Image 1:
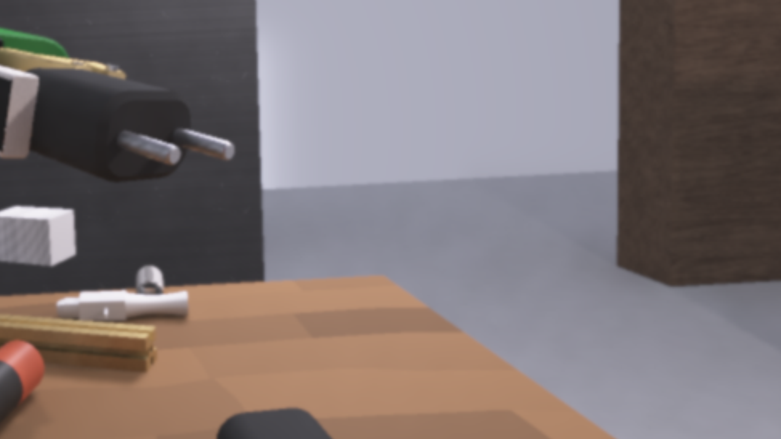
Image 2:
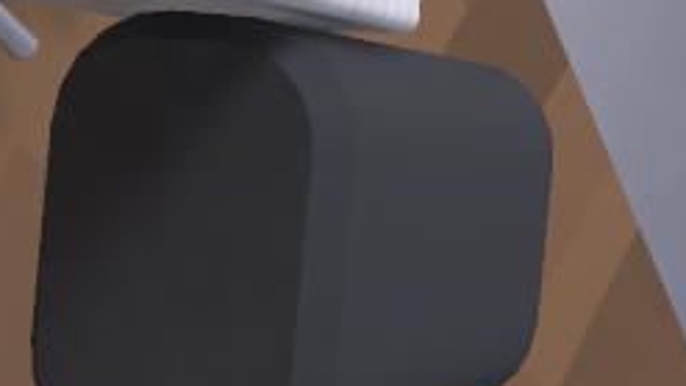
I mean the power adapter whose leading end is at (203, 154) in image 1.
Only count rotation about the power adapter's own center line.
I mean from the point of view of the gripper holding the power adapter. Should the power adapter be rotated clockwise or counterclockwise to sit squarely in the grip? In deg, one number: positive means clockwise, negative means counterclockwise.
-3

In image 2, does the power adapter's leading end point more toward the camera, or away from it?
Away

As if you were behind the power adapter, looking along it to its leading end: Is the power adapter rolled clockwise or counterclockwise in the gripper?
Clockwise

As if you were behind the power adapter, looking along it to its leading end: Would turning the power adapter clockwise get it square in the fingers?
No

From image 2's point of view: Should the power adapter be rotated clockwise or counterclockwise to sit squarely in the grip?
Counterclockwise
